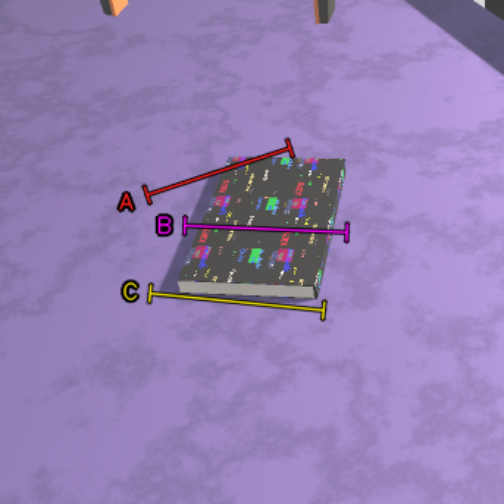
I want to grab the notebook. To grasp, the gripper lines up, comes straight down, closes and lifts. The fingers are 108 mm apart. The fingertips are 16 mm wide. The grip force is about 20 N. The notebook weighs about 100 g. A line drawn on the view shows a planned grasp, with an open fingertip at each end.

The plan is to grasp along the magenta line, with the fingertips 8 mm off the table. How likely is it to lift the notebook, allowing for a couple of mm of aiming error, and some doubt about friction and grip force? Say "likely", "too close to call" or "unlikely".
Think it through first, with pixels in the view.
Open fingertips: [184, 225] and [346, 232]
Way in: clear.
The fingers overlap it by 4 mm from their tips.
Width at the pads: 84 mm
Once gripped, the pads press on it head-on.
Weight: about 100 g
Center of mass: [269, 221], 11 mm horizontally from the middle of where it's gripped
The pads can hold that.
Answer: likely
